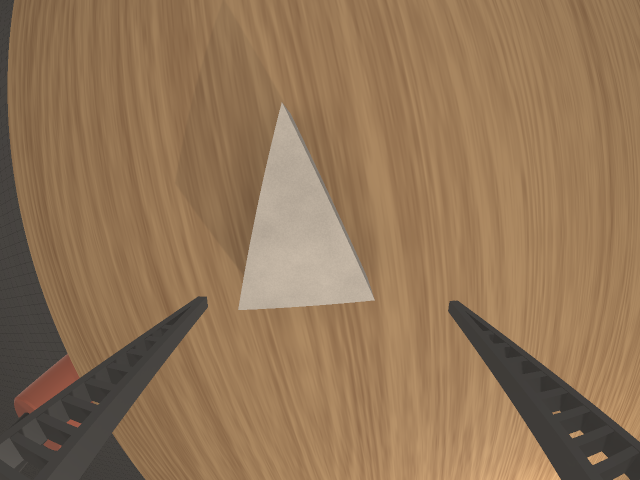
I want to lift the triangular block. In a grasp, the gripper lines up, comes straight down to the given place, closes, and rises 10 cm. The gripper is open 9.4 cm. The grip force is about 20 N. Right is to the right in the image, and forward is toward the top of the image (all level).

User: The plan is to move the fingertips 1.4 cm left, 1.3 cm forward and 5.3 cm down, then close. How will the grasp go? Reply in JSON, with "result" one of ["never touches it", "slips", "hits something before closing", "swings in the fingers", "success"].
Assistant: {"result": "success"}

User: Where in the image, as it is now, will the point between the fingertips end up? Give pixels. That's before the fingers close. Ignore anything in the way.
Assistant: (301, 239)

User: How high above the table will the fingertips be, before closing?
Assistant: 3.2 cm

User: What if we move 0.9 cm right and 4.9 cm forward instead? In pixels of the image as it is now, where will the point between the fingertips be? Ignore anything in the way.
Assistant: (356, 172)

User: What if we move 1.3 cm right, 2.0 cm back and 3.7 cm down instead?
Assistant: (354, 312)

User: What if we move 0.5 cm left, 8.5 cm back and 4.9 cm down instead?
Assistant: (318, 394)

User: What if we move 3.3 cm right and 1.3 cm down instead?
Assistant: (407, 293)
